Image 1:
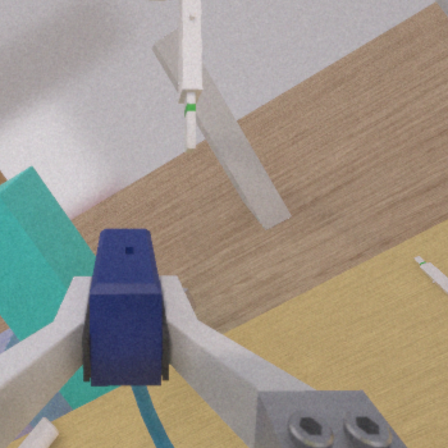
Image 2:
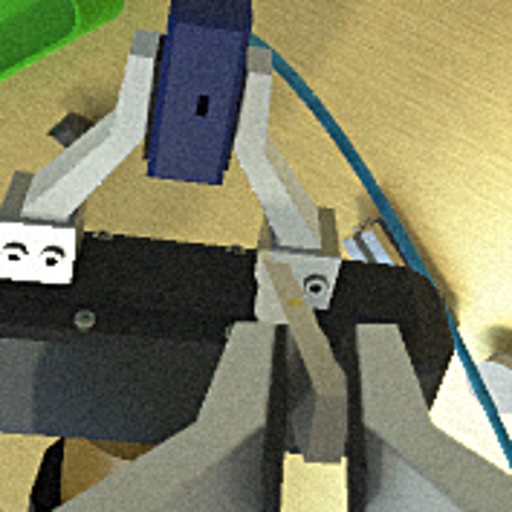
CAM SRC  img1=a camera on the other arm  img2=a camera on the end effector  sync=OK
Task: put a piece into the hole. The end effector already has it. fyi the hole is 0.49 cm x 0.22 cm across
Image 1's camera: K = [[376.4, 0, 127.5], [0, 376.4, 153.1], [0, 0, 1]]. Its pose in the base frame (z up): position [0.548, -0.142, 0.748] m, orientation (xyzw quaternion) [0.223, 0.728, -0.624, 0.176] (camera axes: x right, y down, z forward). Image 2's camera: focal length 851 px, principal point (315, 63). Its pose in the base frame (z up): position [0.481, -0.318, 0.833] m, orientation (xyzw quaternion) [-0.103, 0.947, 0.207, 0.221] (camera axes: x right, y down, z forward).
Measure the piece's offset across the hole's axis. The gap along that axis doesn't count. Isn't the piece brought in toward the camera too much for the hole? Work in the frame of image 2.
No
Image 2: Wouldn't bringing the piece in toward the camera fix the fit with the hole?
Yes
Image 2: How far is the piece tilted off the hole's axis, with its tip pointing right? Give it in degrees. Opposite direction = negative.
-6
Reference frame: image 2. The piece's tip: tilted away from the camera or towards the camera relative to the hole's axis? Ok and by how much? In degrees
23 degrees away
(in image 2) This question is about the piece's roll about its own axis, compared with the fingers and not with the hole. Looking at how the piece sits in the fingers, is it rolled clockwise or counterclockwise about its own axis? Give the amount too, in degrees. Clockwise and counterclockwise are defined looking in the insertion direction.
Hard to tell from this view: somewhere between 34 degrees clockwise and 0 degrees. I'd look again from closer, or from another side.
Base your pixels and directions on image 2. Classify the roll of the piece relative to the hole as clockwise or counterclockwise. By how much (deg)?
Unclear from this view: somewhere between 11 degrees clockwise and 24 degrees counterclockwise. I'd look again from closer, or from another side.
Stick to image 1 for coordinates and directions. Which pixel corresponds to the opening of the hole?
(129, 250)
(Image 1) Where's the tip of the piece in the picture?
(190, 150)
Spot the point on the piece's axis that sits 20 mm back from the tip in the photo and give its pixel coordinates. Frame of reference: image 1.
(189, 67)
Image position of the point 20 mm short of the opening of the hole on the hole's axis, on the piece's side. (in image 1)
(129, 175)
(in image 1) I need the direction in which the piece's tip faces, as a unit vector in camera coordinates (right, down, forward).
[-0.04, 0.97, -0.25]
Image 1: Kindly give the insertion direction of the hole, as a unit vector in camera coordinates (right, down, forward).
[0.01, 0.99, 0.15]
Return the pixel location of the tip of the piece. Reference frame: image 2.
(261, 261)
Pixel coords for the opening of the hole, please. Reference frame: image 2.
(202, 105)
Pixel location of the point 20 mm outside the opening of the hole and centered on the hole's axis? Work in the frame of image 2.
(198, 165)
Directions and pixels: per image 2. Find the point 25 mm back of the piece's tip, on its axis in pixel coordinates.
(284, 317)
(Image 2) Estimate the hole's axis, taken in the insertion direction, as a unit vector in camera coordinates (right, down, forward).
[-0.08, -0.47, 0.88]
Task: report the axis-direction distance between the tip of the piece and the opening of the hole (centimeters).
2.8
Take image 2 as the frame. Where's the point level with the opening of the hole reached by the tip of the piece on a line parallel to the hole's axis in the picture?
(259, 168)
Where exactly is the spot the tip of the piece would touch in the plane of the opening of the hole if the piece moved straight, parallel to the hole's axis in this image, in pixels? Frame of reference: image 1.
(187, 272)
